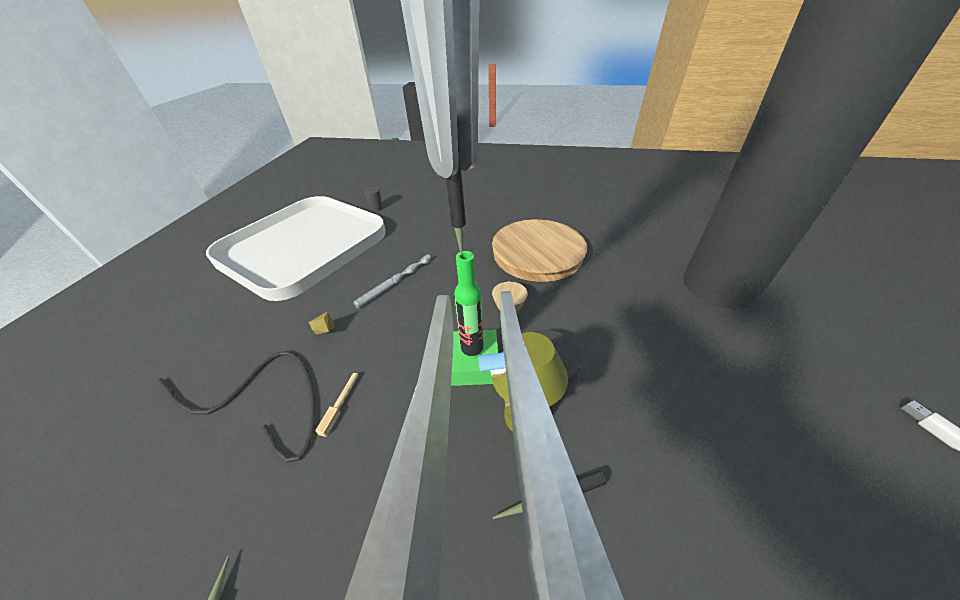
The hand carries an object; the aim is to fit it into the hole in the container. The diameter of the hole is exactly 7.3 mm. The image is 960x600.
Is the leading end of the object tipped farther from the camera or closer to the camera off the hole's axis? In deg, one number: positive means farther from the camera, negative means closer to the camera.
0

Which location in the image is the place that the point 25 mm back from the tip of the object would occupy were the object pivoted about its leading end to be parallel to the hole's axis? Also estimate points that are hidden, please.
(458, 220)

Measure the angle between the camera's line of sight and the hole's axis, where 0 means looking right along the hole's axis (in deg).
54

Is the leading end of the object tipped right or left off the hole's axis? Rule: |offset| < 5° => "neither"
neither

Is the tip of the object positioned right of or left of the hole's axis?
Left

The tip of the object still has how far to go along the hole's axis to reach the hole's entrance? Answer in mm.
5 mm

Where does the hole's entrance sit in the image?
(464, 256)

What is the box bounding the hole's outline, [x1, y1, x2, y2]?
[459, 253, 470, 259]

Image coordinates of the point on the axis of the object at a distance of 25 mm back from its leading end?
(458, 220)

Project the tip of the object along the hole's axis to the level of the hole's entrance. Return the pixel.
(462, 261)

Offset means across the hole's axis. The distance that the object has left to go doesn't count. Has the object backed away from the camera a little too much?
No

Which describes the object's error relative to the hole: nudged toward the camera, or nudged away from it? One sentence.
It's nudged toward the camera.

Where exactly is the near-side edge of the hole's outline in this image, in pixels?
(465, 259)
